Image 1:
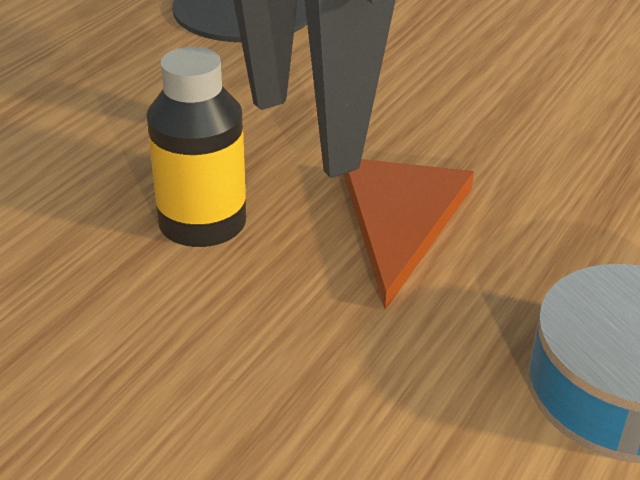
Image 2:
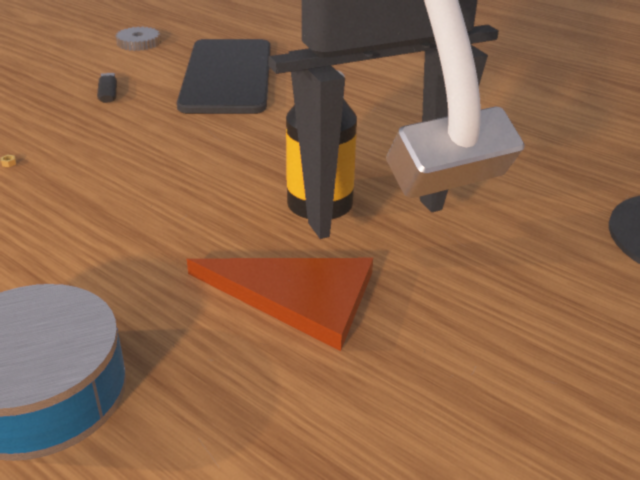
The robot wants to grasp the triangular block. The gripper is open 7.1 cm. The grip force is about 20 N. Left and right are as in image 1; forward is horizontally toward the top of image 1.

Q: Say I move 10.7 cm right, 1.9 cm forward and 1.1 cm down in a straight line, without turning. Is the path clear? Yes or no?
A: Yes
